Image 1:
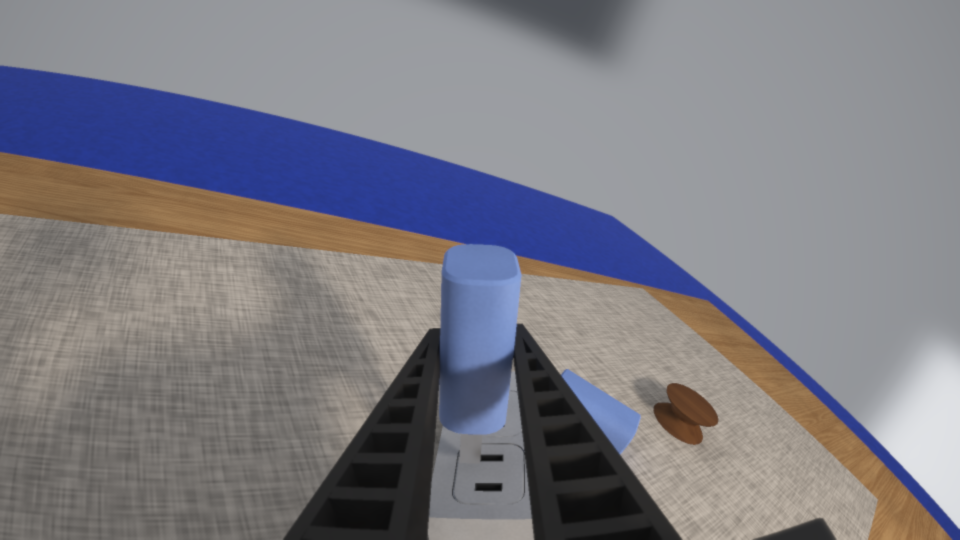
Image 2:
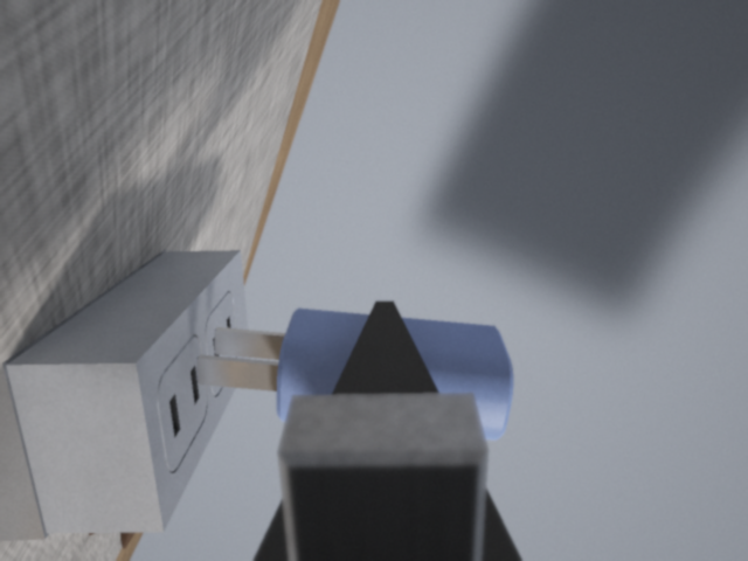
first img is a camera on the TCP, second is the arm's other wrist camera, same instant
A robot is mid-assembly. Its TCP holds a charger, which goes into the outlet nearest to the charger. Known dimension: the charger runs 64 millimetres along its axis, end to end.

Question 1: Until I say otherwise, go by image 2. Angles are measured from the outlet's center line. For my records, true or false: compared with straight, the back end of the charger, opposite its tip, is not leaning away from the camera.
False
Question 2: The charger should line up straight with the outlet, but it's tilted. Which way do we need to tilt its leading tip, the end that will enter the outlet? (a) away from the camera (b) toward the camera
a
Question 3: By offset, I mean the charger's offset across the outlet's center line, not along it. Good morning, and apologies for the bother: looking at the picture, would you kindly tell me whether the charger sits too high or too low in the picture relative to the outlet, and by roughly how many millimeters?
Too high, by 9.5 mm
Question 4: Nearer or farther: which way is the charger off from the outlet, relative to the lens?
Farther
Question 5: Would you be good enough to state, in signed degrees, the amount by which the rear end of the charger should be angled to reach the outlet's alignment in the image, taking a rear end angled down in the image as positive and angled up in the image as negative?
-6°
